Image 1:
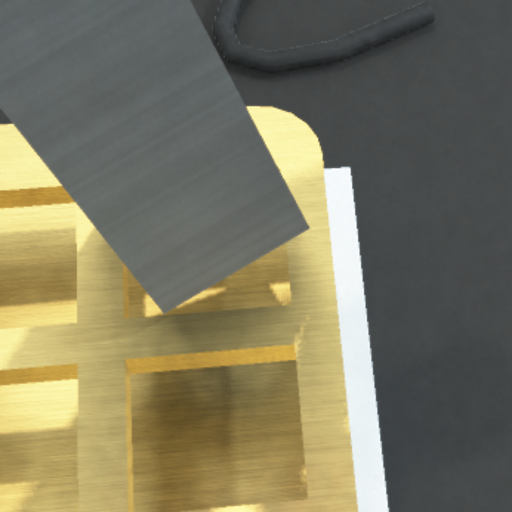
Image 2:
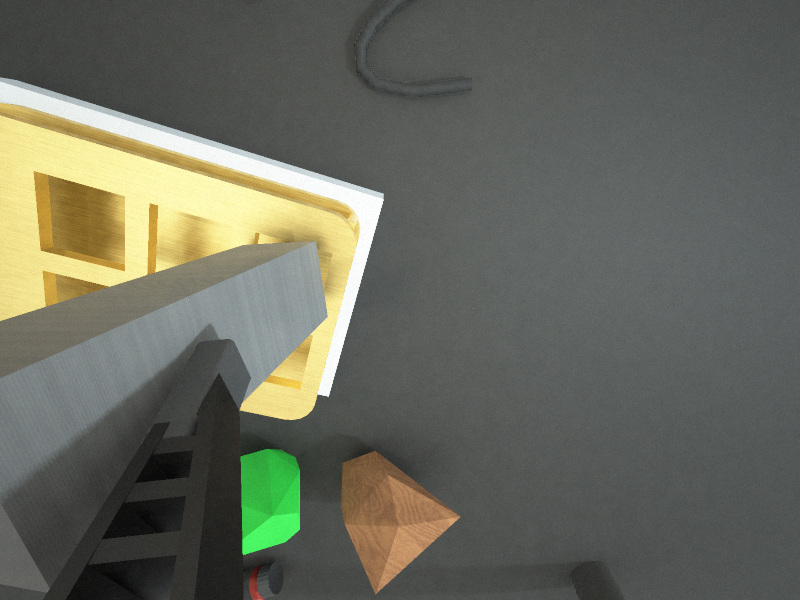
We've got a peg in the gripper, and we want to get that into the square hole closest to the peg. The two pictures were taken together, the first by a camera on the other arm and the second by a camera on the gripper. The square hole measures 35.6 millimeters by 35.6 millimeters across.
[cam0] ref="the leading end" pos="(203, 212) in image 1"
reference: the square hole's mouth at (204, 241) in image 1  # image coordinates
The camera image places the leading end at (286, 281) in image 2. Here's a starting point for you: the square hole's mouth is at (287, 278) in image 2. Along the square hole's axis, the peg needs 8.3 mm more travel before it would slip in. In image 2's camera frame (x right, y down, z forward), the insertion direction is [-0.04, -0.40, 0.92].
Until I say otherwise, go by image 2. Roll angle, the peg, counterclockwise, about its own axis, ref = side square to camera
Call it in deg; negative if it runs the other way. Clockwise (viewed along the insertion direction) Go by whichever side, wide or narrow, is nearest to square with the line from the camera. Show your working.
Across its leading end, its midline runs from (278, 242) to (292, 316)
Square to the camera, that would run from (264, 247) to (307, 313)
So it's rolled about 25° clockwise
So: -25
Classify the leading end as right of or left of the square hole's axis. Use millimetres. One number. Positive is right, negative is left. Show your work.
Leading end at (286, 281), square hole at (287, 278)
Gap along the axis ≈ 8.3 mm
Pushed straight in, it lands at (290, 275)
Its miss has a component of 2.9 px right
Scale that way ≈ 2.11 px/mm
Offset = 2.9 / 2.11 = 1.4 mm
So: 1.4
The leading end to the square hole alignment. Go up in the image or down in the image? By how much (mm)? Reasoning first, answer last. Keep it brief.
Leading end at (286, 281), square hole at (287, 278)
Gap along the axis ≈ 8.3 mm
Pushed straight in, it lands at (290, 275)
Its miss has a component of 2.9 px up in the image
Scale that way ≈ 1.98 px/mm
Offset = 2.9 / 1.98 = 1.5 mm
So: 1.5 mm down
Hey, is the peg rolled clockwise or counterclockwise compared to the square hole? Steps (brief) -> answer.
Across its leading end, its midline runs from (278, 242) to (292, 316)
Matched to the square hole, that would run from (293, 245) to (279, 314)
So it's rolled about 22° counterclockwise
So: Counterclockwise
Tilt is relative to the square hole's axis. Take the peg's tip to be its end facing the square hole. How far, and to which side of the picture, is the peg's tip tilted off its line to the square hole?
13° to the right
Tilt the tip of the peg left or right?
Left
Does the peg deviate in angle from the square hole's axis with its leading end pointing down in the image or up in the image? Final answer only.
Down
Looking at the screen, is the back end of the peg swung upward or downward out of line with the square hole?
upward
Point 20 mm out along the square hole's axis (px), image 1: (192, 188)
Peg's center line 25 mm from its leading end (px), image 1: (159, 144)
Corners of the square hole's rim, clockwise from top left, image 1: (120, 181), (280, 168), (291, 304), (123, 318)
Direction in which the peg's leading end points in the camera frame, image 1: [0.20, 0.40, 0.89]
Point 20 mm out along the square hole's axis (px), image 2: (276, 294)
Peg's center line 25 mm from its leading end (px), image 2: (255, 299)
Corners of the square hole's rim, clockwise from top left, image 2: (255, 232), (332, 253), (317, 319), (245, 301)
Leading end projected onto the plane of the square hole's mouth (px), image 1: (208, 234)
